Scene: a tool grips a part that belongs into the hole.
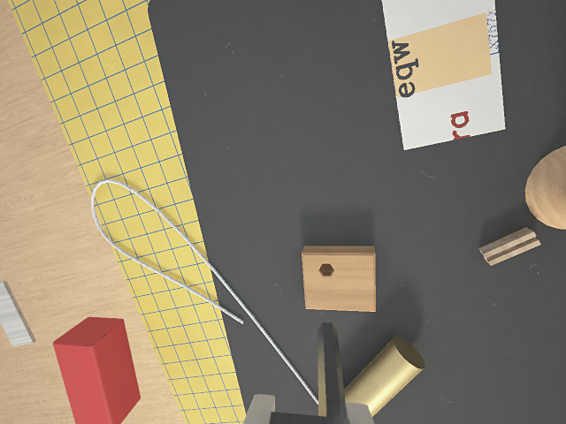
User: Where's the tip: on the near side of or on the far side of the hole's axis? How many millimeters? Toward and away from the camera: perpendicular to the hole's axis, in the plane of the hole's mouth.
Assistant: 0.4 mm to the far side
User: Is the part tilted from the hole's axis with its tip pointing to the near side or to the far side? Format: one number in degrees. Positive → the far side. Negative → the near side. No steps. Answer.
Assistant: +3
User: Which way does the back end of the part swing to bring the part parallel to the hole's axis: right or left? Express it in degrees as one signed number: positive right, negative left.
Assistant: -6
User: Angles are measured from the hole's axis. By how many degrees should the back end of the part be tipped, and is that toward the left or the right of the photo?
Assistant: 6°, toward the left.
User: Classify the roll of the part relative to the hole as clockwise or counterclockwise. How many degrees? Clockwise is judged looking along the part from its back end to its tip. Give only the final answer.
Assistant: 5° clockwise
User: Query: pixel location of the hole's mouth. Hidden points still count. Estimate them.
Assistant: [326, 270]
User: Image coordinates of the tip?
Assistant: [327, 329]
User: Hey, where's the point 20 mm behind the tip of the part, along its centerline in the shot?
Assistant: [329, 357]
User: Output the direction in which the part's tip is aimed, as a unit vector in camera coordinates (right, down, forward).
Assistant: [0.10, -0.22, 0.97]
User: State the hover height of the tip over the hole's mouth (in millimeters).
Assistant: 62.8
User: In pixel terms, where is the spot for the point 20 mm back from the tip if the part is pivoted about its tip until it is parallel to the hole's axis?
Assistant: [323, 358]
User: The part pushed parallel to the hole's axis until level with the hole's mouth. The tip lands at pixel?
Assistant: [334, 272]
